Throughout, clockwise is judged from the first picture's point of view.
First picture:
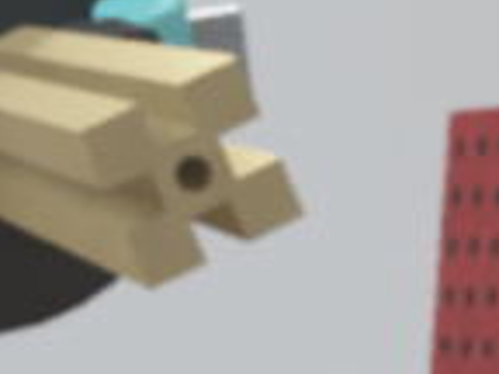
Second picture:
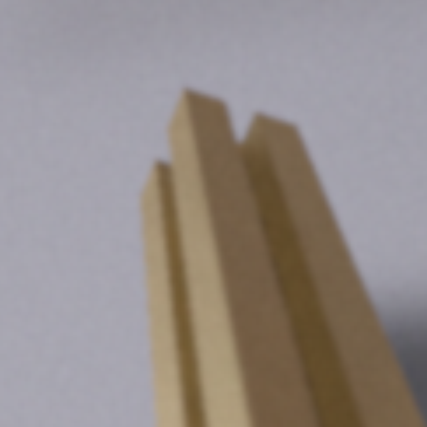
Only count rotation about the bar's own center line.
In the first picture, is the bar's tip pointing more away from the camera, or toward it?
Toward
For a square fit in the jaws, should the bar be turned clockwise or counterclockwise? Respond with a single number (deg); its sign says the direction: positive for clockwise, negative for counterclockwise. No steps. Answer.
16
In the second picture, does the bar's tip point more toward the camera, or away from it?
Away
